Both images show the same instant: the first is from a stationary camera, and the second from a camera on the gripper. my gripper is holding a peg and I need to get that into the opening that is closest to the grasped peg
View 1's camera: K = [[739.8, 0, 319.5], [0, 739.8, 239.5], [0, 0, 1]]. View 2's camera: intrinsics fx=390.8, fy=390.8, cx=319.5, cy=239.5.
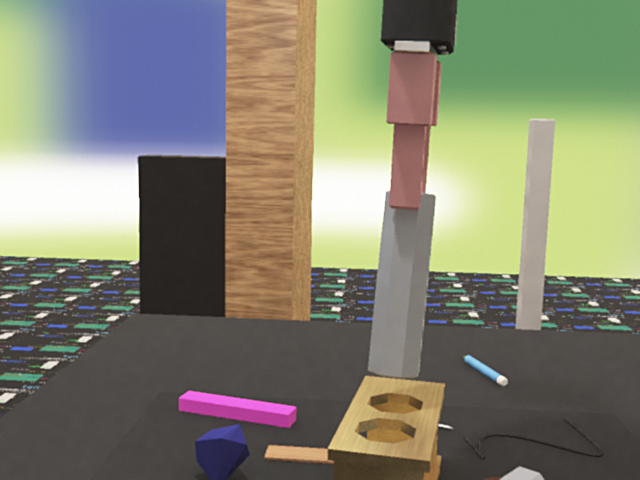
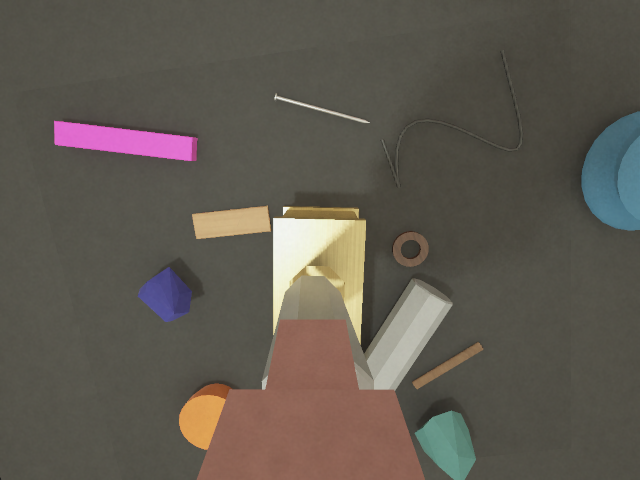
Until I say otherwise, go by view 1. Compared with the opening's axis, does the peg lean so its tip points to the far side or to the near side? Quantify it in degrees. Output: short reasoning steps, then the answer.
If it were straight, the peg would be seen about 71° from end-on
It's seen about 78° from end-on
Its back end leans 78 - 71 = 7° to the far side, so its tip points to the near side
=> Near side, 7 degrees
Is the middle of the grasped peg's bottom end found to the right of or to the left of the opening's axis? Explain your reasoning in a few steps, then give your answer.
Tip at (393, 372), opening at (395, 403)
Gap along the axis ≈ 21.5 mm
Pushed straight in, it lands at (392, 402)
Its miss has a component of 3.1 px left
Scale that way ≈ 1.45 px/mm
Offset = 3.1 / 1.45 = 2.1 mm
=> Left
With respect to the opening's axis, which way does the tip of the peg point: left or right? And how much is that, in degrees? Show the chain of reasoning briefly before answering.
Tip at (393, 372)
50 mm back along its center line: (400, 300)
If it were straight, that would be at (396, 302)
The difference has a component of 4.2 px right
At about 1.47 px/mm, that's 4.2 / 1.47 = 2.9 mm
Its back end leans asin(2.9 / 50) = 3° that way, so its tip points left
=> Left, 3 degrees
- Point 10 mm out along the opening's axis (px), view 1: (395, 389)
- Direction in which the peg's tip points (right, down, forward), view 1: [-0.09, 0.99, 0.04]
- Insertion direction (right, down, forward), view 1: [-0.02, 0.99, 0.15]
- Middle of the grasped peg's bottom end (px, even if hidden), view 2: (312, 302)
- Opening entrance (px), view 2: (316, 292)
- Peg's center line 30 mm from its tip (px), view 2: (313, 316)
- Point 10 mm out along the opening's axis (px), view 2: (316, 297)
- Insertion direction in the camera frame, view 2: [0.01, -0.21, 0.98]
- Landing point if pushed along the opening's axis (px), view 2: (313, 290)
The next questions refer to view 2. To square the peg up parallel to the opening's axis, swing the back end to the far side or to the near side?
Far side
